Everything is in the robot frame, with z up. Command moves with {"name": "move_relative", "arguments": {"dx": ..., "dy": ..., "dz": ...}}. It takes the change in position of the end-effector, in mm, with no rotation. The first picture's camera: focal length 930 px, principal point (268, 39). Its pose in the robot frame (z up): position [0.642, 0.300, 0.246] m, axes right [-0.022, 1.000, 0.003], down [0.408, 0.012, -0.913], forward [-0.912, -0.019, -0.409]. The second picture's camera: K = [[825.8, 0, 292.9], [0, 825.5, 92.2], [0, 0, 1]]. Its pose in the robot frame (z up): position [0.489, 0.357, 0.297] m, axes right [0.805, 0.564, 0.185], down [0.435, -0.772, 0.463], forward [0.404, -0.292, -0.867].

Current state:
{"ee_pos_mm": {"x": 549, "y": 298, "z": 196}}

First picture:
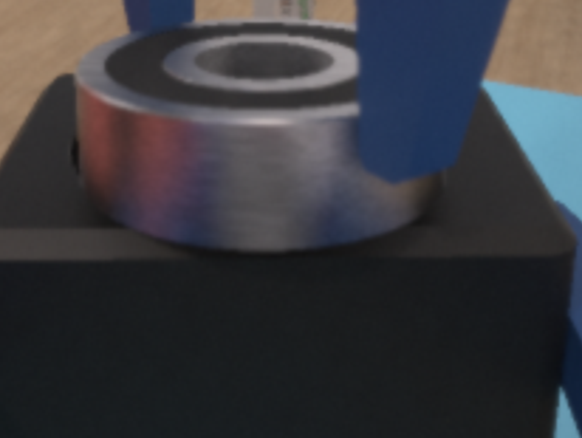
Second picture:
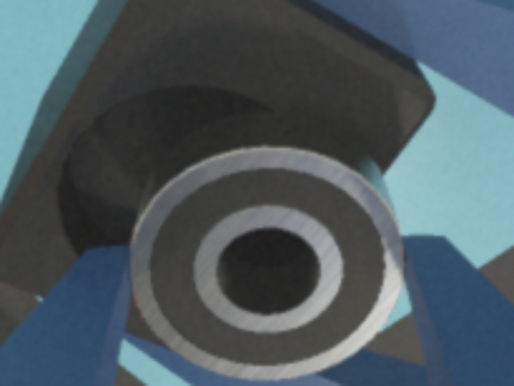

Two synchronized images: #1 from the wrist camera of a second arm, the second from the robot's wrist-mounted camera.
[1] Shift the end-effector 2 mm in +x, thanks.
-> {"name": "move_relative", "arguments": {"dx": 2, "dy": 0, "dz": 0}}

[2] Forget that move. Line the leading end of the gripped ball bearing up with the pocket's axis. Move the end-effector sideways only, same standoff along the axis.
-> {"name": "move_relative", "arguments": {"dx": -12, "dy": -4, "dz": -1}}
